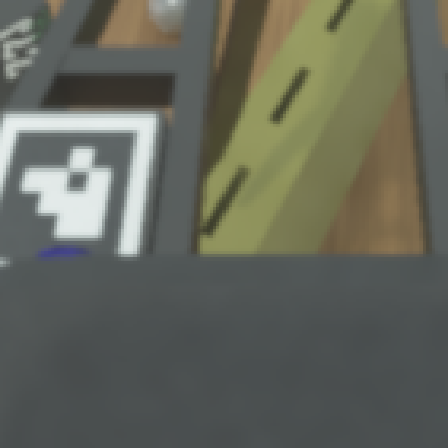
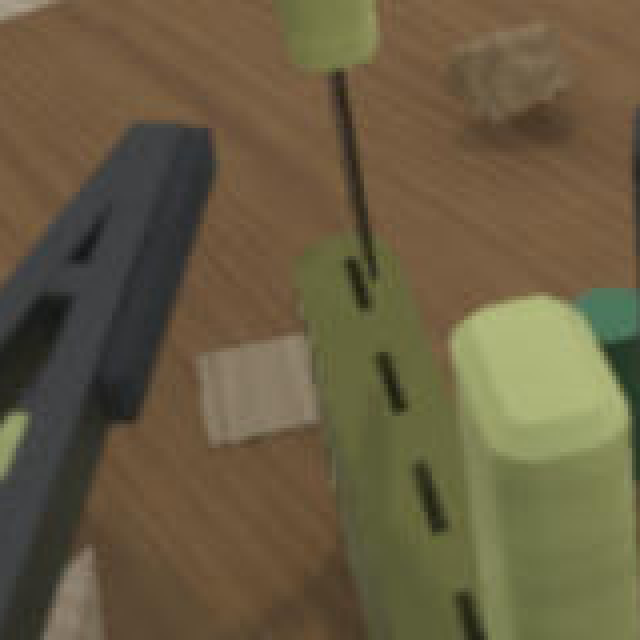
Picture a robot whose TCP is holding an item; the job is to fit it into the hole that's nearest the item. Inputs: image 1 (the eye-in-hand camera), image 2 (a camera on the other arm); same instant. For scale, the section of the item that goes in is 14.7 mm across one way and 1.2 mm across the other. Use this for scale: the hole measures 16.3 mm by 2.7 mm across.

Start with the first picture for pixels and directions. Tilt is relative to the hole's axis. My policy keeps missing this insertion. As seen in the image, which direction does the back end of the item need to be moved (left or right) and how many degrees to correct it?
Left, 11 degrees
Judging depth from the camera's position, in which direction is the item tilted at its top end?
Away from the camera's position
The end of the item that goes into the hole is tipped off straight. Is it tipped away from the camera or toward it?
toward
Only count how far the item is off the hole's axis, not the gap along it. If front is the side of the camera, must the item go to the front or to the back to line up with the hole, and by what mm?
To the back, 4 mm.
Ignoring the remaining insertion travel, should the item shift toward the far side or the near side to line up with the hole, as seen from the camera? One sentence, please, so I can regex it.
It should shift toward the far side.
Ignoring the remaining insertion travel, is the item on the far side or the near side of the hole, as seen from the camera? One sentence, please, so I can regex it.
It is on the near side.
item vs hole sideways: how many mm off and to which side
3 mm, left
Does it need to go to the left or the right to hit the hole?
right
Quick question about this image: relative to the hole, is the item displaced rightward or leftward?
It's displaced leftward.
